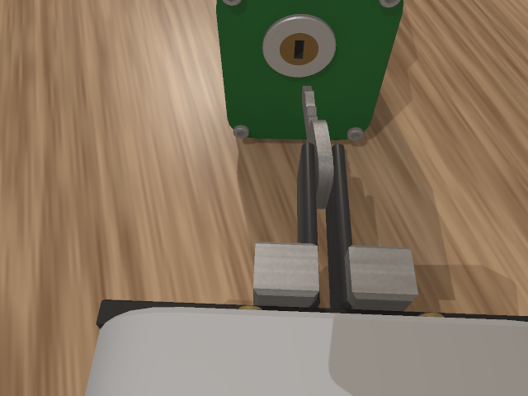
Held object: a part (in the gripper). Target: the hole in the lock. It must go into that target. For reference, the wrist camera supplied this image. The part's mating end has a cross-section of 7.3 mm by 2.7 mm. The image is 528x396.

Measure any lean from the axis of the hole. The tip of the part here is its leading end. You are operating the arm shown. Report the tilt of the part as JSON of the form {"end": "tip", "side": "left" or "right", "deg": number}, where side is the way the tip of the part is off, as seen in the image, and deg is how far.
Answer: {"end": "tip", "side": "left", "deg": 5}

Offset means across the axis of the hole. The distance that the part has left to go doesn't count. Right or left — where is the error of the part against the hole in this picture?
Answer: Right
